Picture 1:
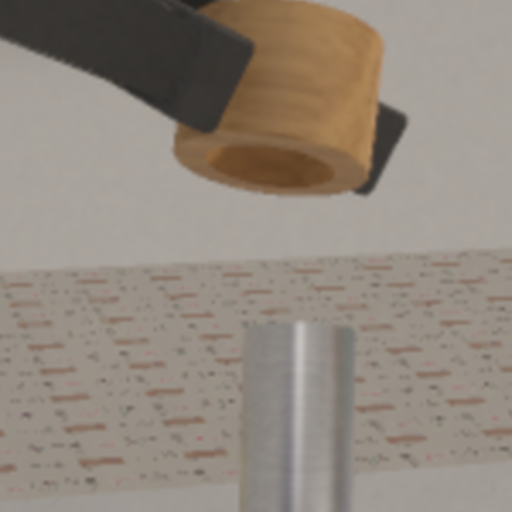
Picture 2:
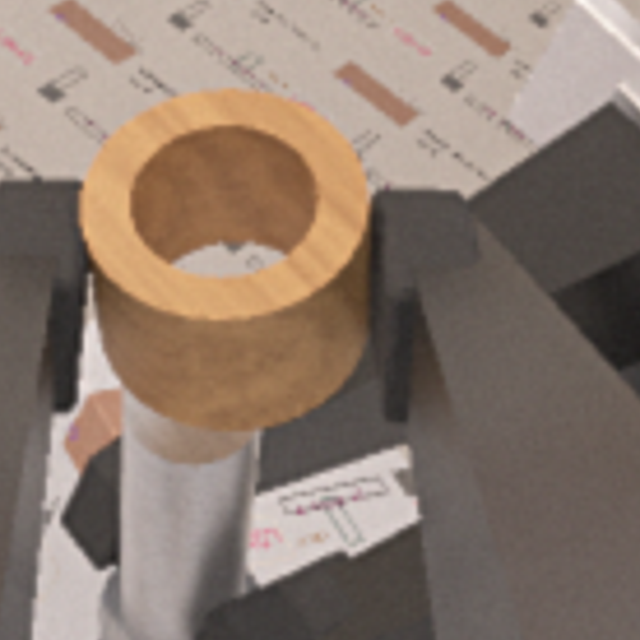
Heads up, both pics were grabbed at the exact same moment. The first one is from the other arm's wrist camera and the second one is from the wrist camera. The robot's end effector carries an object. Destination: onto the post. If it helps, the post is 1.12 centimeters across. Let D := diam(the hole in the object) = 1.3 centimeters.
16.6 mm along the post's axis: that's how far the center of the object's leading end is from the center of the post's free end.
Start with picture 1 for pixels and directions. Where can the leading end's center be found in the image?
(269, 166)
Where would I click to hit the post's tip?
(299, 332)
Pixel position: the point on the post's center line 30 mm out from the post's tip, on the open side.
(305, 41)
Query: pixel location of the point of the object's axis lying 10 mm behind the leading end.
(282, 72)
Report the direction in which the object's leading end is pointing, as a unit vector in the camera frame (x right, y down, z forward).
[-0.13, 0.97, -0.18]
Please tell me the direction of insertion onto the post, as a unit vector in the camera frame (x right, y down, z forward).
[-0.02, 0.99, -0.16]
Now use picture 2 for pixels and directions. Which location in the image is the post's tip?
(192, 400)
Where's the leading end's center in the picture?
(233, 315)
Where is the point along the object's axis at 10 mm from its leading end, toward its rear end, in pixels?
(226, 232)
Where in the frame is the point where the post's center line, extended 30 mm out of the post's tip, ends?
(204, 185)
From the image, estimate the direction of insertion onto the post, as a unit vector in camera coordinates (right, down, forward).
[-0.02, 0.66, 0.75]
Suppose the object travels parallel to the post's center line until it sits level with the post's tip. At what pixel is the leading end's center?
(225, 426)
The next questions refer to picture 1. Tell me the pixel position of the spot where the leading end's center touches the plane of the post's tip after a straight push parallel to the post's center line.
(266, 330)
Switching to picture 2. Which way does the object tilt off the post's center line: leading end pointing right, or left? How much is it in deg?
Right, 5.2 deg
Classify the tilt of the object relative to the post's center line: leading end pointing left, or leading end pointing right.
Right
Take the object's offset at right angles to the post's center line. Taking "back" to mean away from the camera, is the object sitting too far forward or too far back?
too far forward
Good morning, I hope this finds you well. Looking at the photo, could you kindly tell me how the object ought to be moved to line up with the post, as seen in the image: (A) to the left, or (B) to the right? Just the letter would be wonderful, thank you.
A
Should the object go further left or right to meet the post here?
left
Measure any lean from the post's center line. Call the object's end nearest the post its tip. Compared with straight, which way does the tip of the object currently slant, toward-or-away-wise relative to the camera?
Toward the camera
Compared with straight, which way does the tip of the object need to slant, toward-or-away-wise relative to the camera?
Away from the camera
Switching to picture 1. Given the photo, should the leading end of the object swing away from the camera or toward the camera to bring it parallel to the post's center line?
Away
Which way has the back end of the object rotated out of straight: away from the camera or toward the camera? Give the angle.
Away from the camera, 1.7°
